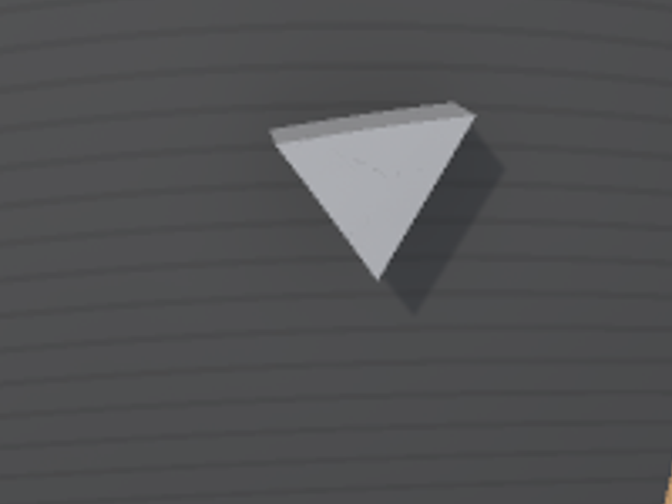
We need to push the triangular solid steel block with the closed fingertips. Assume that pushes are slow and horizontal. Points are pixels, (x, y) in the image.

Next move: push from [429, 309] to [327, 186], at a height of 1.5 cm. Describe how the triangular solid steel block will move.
It slides, and turns clockwise by about 60° (seen from above).
